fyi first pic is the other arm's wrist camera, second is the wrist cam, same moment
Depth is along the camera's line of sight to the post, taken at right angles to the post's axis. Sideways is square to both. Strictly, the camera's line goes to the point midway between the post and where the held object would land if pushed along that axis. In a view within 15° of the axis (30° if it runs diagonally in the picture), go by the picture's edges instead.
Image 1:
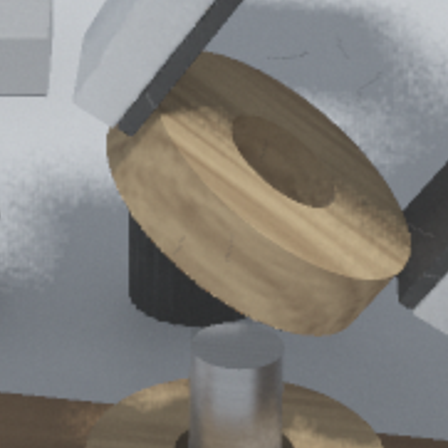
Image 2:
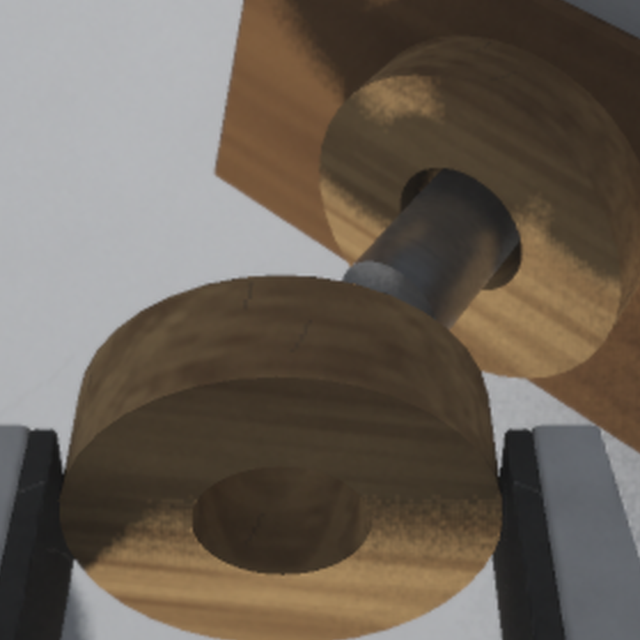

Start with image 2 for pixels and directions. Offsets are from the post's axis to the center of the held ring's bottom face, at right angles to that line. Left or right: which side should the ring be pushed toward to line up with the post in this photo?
right

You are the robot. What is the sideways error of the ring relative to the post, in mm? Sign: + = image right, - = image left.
-0.9 mm

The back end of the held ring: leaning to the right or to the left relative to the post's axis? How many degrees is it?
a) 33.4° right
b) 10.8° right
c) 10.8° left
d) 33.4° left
a

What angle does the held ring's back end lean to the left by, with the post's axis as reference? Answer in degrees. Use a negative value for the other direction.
-33.4
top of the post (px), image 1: [237, 345]
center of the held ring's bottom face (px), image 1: [233, 219]
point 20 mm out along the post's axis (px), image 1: [241, 172]
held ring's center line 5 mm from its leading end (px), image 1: [262, 185]
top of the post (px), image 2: [388, 312]
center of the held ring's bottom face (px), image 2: [284, 414]
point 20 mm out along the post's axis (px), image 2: [248, 474]
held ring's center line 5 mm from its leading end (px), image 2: [282, 475]
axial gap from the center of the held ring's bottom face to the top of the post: 14.4 mm
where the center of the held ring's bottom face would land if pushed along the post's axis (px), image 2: [381, 303]
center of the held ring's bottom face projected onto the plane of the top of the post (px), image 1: [230, 343]

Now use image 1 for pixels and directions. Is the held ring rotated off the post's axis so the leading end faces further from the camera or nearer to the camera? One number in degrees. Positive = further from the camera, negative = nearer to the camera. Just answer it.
6.6

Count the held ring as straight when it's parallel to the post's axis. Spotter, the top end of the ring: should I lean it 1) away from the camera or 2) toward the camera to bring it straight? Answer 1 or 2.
1

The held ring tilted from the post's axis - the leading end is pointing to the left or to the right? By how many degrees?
left, 34.3°

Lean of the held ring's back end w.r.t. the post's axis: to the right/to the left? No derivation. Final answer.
right
